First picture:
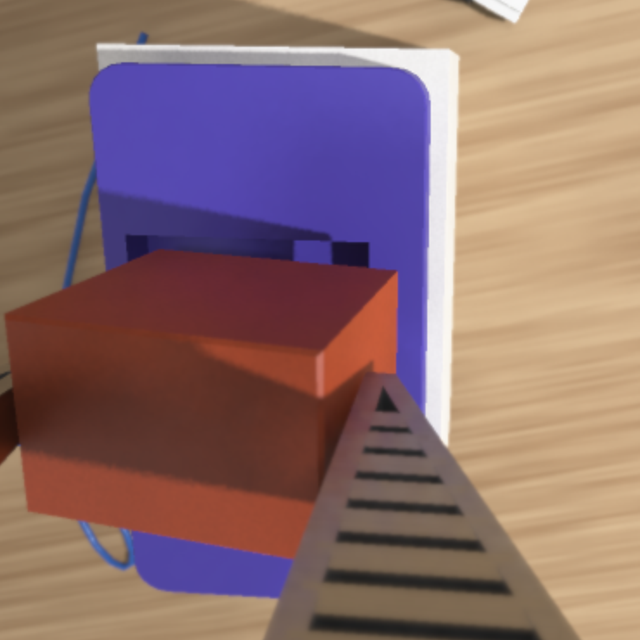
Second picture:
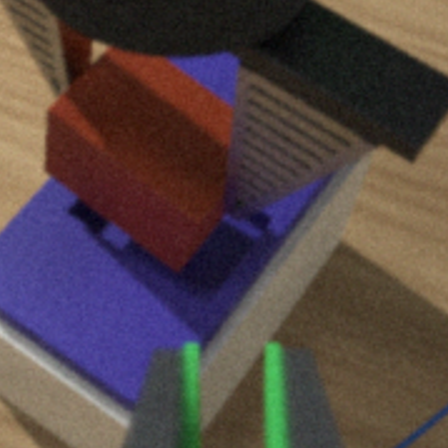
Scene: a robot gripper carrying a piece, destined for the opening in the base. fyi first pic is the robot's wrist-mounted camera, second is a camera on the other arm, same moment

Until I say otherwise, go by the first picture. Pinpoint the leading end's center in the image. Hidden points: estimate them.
(277, 337)
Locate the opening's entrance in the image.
(249, 318)
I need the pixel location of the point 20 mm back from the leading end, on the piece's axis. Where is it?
(226, 382)
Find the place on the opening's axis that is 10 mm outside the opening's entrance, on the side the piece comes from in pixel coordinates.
(233, 336)
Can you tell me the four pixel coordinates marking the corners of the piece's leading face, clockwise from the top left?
(164, 251), (395, 272), (392, 425), (173, 395)
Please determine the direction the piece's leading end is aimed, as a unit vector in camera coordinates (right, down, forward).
[0.21, -0.22, 0.95]
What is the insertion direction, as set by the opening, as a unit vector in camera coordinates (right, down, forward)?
[0.06, -0.23, 0.97]
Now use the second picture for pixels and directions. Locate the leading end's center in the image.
(144, 183)
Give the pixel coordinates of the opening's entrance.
(170, 215)
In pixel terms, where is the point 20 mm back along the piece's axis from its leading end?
(152, 153)
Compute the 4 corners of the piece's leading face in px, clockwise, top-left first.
(114, 100), (239, 193), (177, 270), (47, 172)
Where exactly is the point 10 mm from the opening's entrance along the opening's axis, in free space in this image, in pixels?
(170, 199)
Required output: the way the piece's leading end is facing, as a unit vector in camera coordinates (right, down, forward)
[-0.16, 0.40, 0.90]
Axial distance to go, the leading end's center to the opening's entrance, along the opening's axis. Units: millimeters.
10.4 mm
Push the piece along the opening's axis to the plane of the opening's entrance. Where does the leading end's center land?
(144, 200)
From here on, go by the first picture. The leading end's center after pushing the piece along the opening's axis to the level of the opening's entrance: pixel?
(291, 318)
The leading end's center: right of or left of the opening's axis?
right
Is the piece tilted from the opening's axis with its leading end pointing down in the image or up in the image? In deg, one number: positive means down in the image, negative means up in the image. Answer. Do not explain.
1
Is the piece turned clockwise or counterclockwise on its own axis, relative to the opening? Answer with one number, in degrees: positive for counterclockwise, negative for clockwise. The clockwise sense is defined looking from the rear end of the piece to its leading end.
-1
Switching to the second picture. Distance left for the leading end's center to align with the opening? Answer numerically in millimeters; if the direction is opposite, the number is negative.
-7.4
